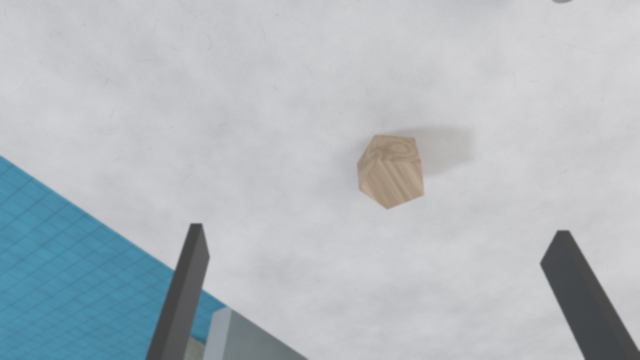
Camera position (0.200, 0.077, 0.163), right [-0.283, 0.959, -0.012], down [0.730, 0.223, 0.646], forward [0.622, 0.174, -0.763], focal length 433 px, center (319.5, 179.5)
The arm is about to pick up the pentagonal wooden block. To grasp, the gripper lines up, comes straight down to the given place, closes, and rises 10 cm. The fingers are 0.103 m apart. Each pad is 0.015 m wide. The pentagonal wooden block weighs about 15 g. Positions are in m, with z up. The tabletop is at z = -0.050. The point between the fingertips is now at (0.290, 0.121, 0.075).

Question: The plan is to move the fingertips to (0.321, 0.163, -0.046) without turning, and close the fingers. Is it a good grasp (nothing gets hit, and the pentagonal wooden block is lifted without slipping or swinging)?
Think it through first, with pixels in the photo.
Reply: Open fingertips: (318, 131) and (497, 134)
Their height above the table: 0.004 m
Way in: clear.
The fingers overlap it by 0.021 m from their tips.
They only catch its edge, so the first finger pushes it aside.
Answer: No.
